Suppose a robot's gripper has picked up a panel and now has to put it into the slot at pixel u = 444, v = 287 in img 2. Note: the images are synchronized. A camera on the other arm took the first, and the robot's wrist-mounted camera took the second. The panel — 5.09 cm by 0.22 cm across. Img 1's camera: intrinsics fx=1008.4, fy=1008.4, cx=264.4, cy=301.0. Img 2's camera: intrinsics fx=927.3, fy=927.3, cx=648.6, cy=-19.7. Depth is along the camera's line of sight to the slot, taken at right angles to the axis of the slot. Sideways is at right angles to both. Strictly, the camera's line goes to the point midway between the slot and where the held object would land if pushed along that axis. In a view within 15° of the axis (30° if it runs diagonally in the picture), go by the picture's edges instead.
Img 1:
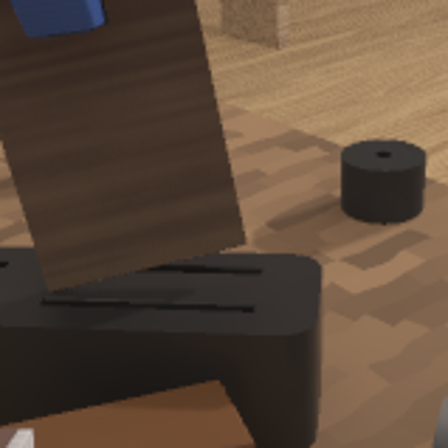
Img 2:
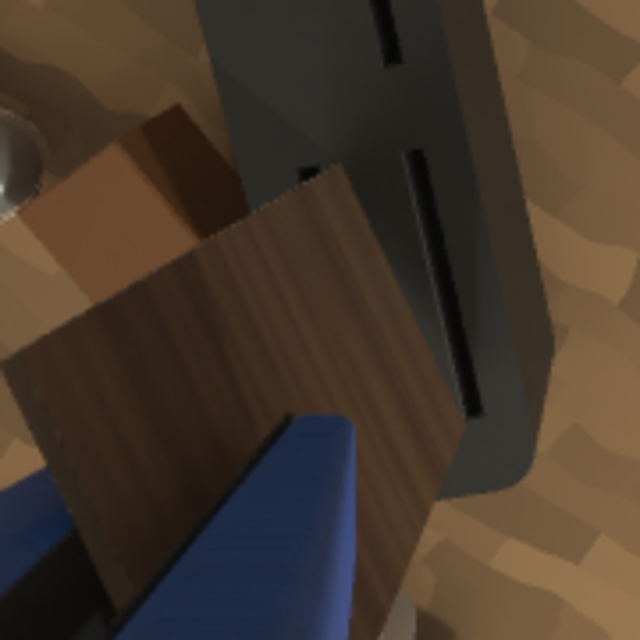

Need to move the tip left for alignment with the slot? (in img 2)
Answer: no

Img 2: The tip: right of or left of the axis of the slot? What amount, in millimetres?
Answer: left, 6.6 mm

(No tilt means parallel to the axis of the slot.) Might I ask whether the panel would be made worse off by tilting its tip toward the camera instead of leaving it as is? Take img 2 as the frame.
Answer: No

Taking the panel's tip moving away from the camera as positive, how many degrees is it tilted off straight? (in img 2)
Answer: 9°

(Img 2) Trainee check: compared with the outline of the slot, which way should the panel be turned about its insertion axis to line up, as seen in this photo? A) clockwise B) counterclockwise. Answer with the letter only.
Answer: A

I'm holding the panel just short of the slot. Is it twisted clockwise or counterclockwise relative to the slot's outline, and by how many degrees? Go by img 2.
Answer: Counterclockwise, 16 degrees.

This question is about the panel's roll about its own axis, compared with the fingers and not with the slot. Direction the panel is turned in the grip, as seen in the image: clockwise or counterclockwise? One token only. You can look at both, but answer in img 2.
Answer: counterclockwise

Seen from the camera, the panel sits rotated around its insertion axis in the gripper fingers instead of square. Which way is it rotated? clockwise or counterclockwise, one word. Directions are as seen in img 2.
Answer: counterclockwise

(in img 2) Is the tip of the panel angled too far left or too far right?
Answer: Too far right

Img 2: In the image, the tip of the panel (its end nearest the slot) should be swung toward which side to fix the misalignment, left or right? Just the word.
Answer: left
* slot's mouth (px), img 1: [161, 268]
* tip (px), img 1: [148, 267]
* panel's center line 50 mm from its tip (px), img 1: [97, 72]
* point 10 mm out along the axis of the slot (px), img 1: [158, 233]
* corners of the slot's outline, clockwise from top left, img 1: [65, 262], [261, 267], [260, 273], [62, 268]
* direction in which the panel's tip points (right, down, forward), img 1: [0.18, 0.87, 0.45]
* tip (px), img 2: [397, 296]
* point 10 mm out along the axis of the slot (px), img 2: [430, 317]
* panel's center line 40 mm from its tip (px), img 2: [315, 400]
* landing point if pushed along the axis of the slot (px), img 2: [403, 285]
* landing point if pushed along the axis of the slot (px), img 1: [149, 281]

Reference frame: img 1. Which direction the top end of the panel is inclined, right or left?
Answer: It is inclined to the left.

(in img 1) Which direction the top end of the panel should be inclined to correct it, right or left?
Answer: It should be inclined to the right.
